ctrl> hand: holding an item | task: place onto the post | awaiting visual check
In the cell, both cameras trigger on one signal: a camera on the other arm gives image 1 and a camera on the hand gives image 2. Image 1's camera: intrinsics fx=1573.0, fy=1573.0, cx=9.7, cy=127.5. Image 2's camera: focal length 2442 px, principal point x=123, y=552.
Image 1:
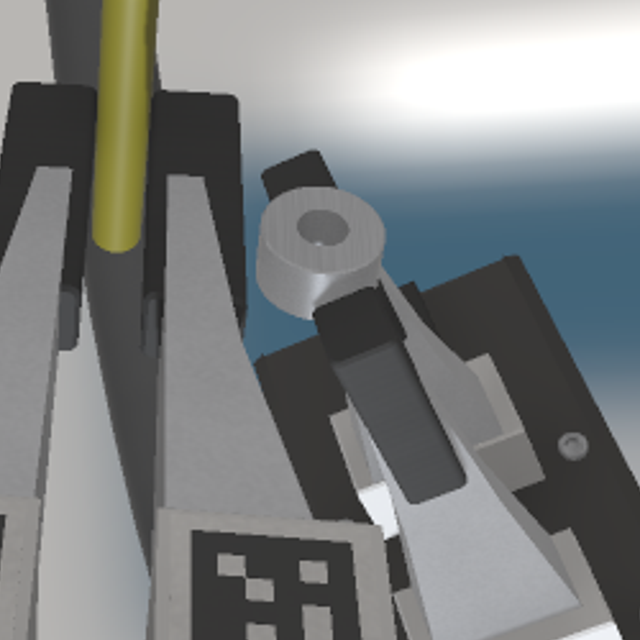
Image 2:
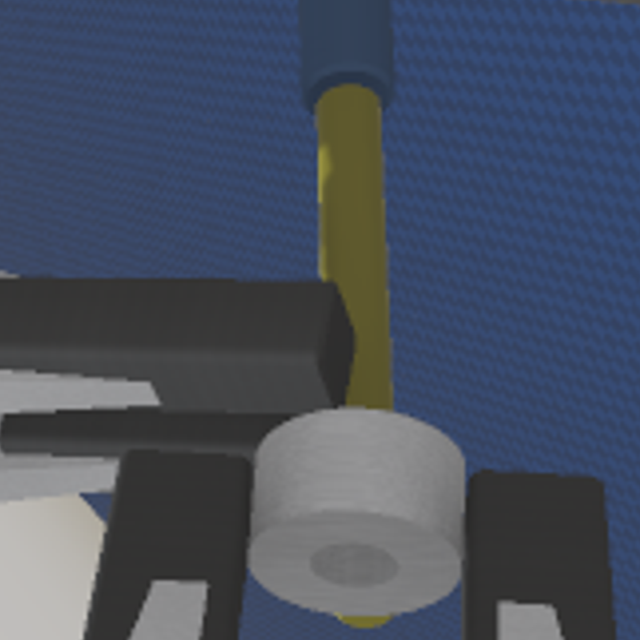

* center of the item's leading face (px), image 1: x=322, y=227
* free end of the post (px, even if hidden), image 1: x=115, y=238
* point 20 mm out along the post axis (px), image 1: x=110, y=329
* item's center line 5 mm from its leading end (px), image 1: x=319, y=253
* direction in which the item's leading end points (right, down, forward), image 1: [-0.03, -0.74, -0.67]
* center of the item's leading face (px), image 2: x=360, y=463
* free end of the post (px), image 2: x=366, y=616
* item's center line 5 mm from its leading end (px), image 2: x=357, y=518
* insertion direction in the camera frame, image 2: [0.02, -0.87, 0.49]
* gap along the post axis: 0.8 mm
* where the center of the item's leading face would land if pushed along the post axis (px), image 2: x=360, y=454
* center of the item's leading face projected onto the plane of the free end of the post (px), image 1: x=323, y=223

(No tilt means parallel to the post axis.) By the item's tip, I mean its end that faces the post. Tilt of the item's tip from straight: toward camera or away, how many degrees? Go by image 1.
Away, 4°

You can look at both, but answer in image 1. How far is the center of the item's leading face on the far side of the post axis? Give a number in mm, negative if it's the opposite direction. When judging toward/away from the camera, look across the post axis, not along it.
7.5

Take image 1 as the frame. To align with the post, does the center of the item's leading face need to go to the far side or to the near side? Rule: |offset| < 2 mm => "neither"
near side

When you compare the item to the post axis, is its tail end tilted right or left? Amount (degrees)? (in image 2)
5° left

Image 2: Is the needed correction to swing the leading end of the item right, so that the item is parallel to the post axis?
no
